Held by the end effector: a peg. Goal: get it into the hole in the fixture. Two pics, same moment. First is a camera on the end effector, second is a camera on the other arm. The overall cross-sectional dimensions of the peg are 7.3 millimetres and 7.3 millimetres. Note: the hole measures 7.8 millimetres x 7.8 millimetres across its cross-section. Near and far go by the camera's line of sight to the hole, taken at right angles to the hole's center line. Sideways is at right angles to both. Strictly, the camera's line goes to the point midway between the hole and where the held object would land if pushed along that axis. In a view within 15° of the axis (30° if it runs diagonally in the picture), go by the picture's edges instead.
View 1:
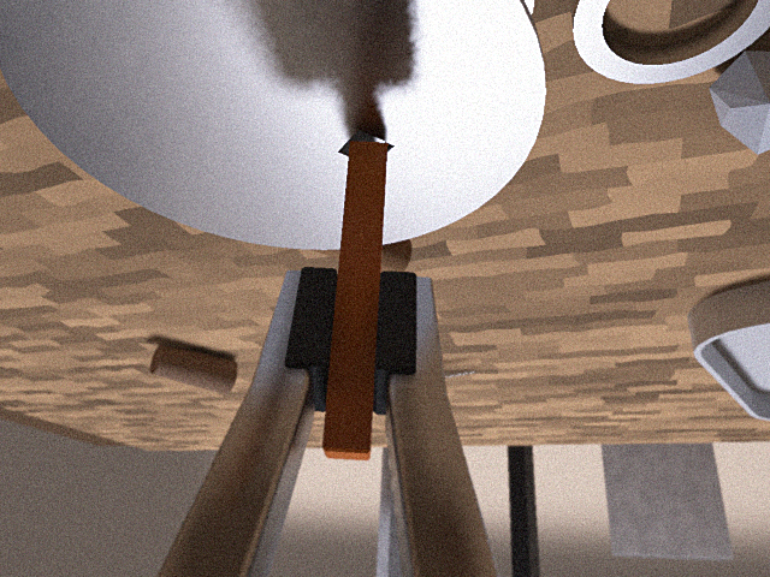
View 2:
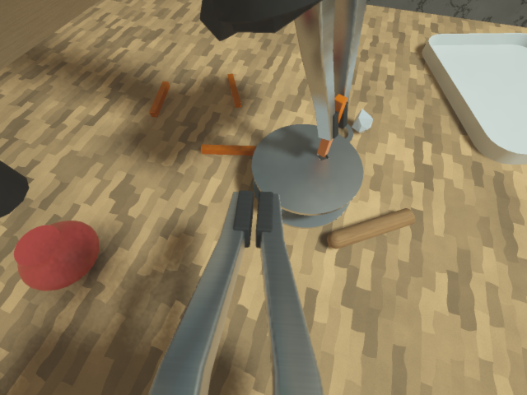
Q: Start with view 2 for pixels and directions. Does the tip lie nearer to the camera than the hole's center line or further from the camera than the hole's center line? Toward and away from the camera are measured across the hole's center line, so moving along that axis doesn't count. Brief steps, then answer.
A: View 2: tip at (322, 153), hole at (322, 155)
View 1: tip at (369, 152), hole at (365, 149)
Let g be the gap along the axis, d the offset away from view 2's camera, and s the offset to the right in view 2
s ≈ -1.1 mm
In view 2 it looks 2.0 mm out along the axis: 0.66 g + 0.75 d = 2.0
In view 1 it looks 0.5 mm out along the axis: 0.79 g - 0.22 d + 0.58 s = 0.5
Solving: g = 1.8 mm, d = 1.1 mm
=> Further
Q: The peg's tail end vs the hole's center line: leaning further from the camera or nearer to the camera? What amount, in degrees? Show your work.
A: If it were straight, the peg would be seen about 42° from end-on
It's seen about 42° from end-on
Its tail end leans 42 - 42 = 0°
=> 0°
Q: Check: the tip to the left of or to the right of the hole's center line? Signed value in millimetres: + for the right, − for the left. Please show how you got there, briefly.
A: Tip at (322, 153), hole at (322, 155)
Gap along the axis ≈ 1.8 mm
Pushed straight in, it lands at (321, 154)
Its miss has a component of 1.2 px to the left
Scale that way ≈ 1.12 px/mm
Offset = 1.2 / 1.12 = 1.1 mm
=> -1.1
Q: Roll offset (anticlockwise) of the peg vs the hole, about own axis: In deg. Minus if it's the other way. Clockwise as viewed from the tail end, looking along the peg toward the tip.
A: 31
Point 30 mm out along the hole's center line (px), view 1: (355, 283)
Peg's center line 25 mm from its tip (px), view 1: (360, 264)
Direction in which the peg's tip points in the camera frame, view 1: [0.06, -0.90, 0.43]
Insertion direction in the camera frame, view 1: [0.06, -0.90, 0.43]
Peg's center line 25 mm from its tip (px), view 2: (329, 133)
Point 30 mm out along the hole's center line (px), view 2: (331, 131)
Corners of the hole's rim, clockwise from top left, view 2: (317, 153), (324, 151), (328, 158), (320, 160)
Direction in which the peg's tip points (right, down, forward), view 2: [0.01, 0.49, 0.87]
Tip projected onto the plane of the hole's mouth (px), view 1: (369, 144)
